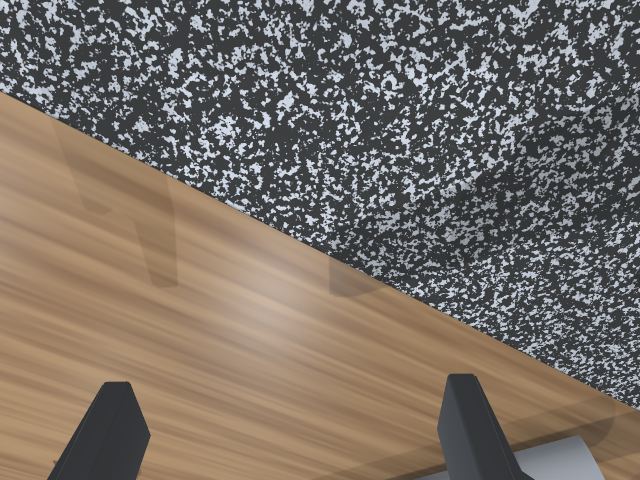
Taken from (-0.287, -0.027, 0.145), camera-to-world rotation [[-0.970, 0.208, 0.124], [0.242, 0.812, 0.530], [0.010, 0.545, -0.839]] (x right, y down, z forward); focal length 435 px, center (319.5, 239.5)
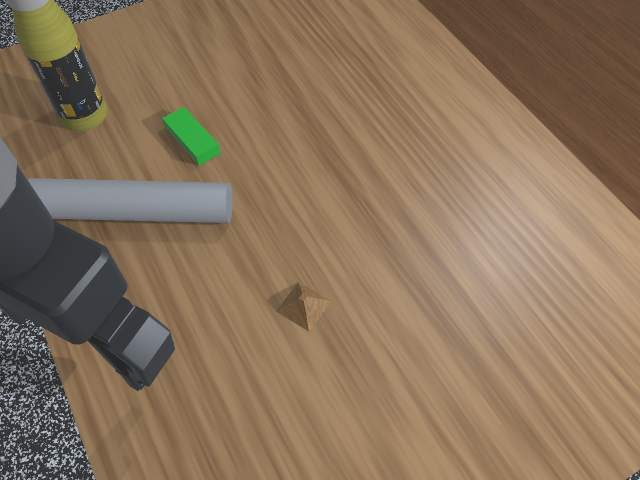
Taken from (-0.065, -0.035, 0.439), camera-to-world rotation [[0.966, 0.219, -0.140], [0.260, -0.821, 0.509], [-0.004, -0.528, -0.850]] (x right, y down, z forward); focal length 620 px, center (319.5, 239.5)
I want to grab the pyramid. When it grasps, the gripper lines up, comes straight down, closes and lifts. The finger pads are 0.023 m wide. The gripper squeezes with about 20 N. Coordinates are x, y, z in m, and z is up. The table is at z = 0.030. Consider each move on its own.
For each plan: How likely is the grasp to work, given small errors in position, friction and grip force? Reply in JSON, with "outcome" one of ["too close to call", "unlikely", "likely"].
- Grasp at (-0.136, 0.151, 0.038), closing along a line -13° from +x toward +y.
{"outcome": "unlikely"}
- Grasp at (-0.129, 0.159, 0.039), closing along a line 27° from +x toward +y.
{"outcome": "unlikely"}
